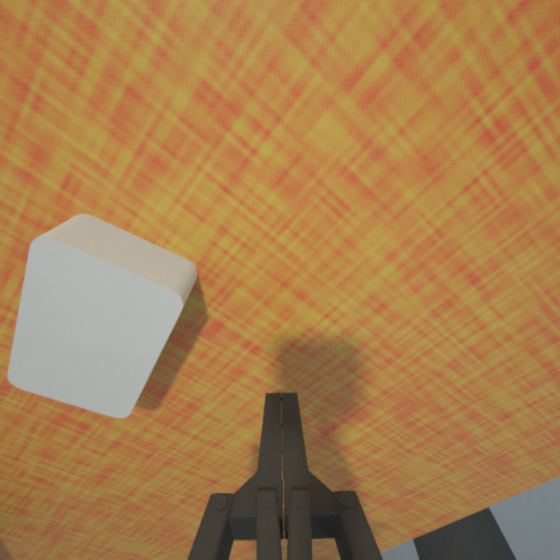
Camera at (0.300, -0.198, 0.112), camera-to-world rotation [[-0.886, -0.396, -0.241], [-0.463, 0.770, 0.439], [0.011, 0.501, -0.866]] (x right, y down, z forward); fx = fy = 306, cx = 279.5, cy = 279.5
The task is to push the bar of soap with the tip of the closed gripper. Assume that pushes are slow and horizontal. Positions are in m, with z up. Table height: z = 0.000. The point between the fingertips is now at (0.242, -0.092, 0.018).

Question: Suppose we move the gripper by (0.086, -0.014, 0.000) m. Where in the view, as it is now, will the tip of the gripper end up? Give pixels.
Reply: (95, 315)

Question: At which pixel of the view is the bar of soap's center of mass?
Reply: (103, 325)

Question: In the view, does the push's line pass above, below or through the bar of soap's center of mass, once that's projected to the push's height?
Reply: Above it

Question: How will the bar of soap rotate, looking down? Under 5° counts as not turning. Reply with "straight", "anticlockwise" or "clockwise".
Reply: anticlockwise

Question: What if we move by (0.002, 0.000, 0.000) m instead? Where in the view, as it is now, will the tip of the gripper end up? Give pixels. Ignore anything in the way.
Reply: (277, 403)

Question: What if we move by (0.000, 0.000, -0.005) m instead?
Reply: (281, 396)
